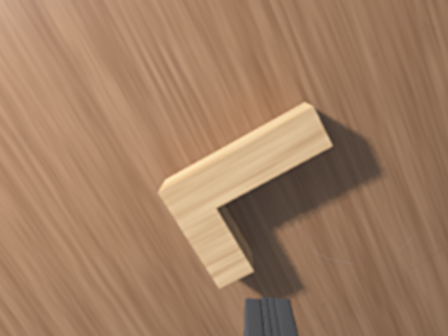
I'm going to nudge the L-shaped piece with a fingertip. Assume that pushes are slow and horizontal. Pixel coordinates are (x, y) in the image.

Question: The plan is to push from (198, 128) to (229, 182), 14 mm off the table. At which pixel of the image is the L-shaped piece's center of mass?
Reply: (235, 189)

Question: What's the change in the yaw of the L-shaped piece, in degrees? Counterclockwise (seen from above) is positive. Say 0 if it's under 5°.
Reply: 0
